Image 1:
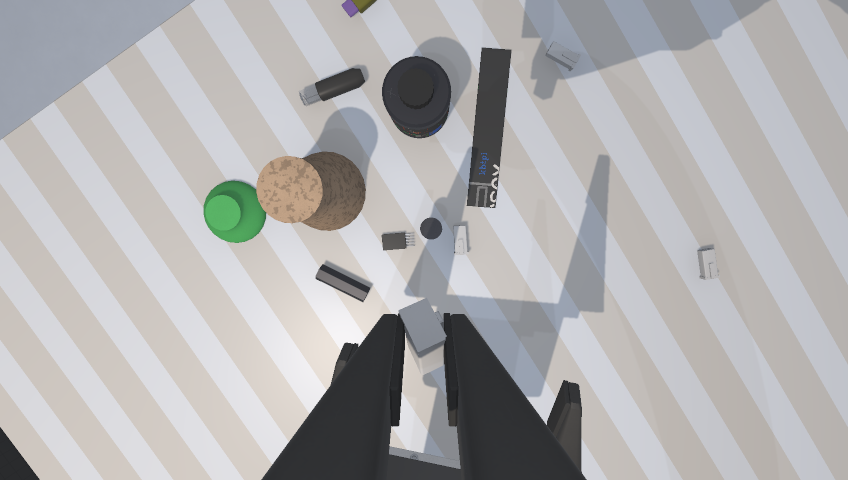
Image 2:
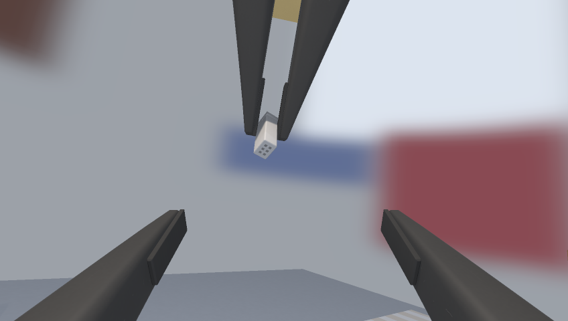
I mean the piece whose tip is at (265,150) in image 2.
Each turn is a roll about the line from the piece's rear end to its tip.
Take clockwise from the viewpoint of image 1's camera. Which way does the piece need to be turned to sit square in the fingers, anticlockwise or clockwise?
clockwise

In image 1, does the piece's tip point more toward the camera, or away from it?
away
